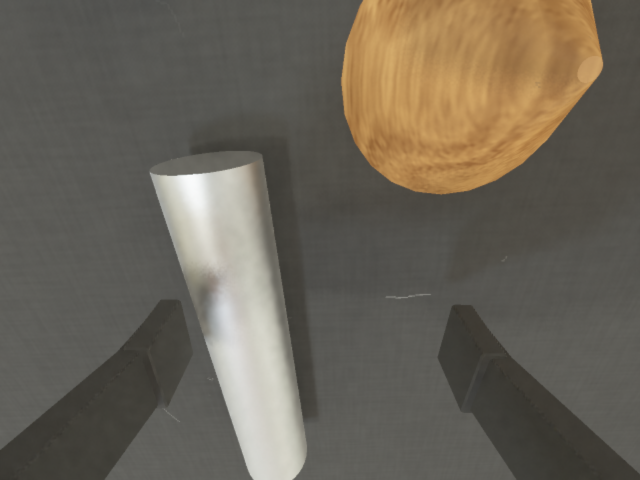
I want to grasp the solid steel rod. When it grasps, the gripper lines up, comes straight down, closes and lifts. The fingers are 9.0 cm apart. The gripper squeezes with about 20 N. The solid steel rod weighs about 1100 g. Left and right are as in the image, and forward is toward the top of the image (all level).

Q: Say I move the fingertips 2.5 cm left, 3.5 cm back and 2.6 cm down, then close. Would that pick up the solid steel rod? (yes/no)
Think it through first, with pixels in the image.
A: Open fingertips: (172, 344) and (359, 347)
Their height above the table: 0.8 cm
Way in: clear.
The fingers overlap it by 2.6 cm from their tips.
Width at the pads: 3.5 cm
Once gripped, the pads press on it about 5° from head-on.
Weight: about 1100 g
Center of mass: (252, 347), 0.9 cm horizontally from the middle of where it's gripped
The pads can hold that.
Answer: yes

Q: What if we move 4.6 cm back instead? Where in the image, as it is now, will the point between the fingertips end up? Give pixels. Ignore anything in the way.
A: (316, 412)

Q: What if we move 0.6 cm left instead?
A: (298, 330)
